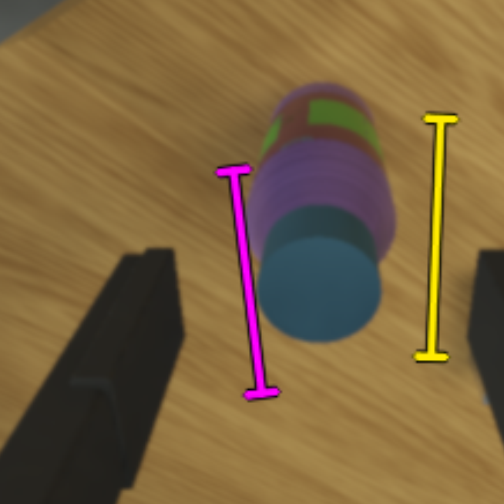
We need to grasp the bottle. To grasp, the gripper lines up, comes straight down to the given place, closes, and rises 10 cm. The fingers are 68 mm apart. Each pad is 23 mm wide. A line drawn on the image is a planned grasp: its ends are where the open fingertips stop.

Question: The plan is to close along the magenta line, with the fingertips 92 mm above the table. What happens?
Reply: A finger catches its edge, and pushes it aside.
